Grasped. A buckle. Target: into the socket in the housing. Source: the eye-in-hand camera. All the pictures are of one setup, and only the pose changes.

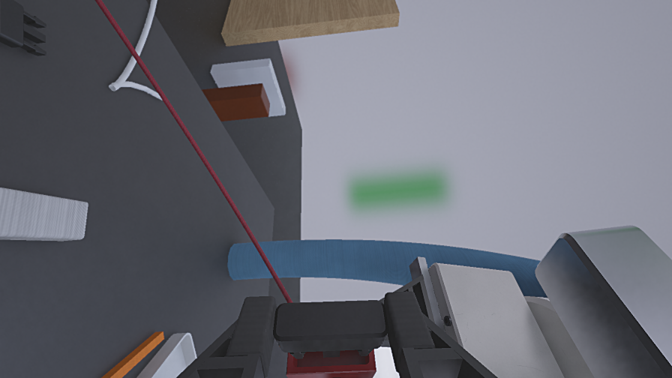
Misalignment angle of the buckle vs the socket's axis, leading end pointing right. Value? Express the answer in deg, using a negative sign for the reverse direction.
0

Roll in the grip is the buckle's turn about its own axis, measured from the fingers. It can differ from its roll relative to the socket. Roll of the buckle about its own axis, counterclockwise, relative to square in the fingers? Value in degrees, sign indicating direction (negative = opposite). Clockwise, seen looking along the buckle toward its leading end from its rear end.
0

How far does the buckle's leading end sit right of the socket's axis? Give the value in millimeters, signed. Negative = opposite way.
0.1

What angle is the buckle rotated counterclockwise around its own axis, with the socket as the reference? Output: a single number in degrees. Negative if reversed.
0

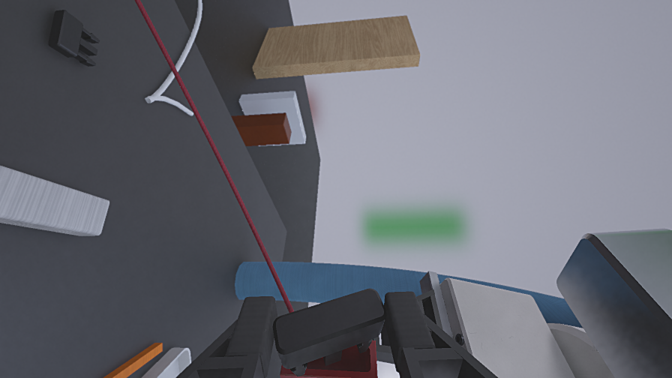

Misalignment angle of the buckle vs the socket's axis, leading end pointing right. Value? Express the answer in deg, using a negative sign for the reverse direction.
-1

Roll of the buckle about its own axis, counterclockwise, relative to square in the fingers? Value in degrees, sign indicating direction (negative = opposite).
16

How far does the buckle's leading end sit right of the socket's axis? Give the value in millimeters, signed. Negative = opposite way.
0.1

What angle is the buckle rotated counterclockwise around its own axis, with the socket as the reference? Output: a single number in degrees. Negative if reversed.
21
